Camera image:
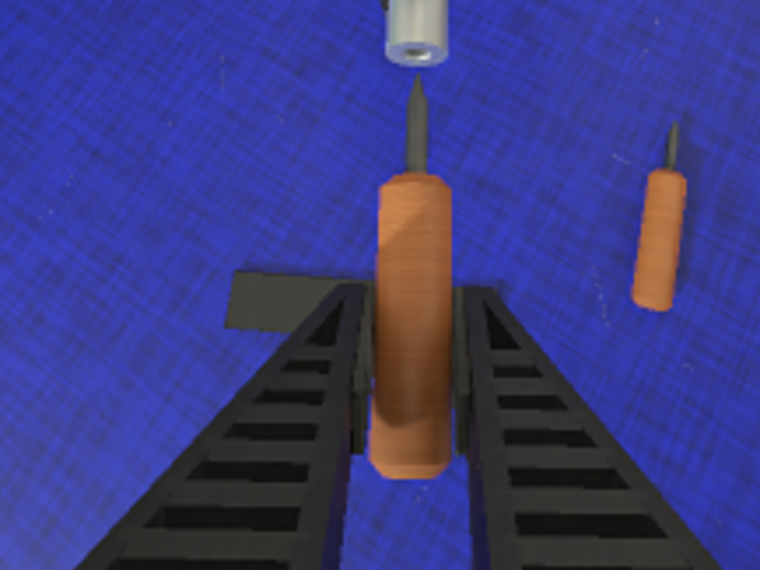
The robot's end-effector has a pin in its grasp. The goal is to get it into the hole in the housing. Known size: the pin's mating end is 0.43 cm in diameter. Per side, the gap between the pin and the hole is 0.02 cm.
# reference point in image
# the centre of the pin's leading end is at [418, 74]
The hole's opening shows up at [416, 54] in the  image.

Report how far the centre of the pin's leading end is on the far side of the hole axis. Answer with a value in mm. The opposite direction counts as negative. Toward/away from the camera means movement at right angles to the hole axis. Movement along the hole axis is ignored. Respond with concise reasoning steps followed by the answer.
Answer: Tip at [418, 74], hole at [416, 54]
Gap along the axis ≈ 1.6 mm
Pushed straight in, it lands at [418, 66]
Its miss has a component of 12.1 px farther from the camera
Scale that way ≈ 1.99 px/mm
Offset = 12.1 / 1.99 = 6.1 mm
Answer: 6.1
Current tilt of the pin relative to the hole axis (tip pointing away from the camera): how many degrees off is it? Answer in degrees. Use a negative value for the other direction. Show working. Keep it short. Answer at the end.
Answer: If it were straight, the pin would be seen about 69° from end-on
It's seen about 71° from end-on
Its tail end leans 71 - 69 = 2° farther from the camera, so its tip points closer to the camera
Answer: -2
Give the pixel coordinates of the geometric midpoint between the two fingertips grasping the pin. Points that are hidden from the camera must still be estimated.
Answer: [413, 312]
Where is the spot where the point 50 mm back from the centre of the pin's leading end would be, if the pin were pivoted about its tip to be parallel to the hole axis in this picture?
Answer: [408, 367]
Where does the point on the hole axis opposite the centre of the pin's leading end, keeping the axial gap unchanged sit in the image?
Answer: [416, 62]
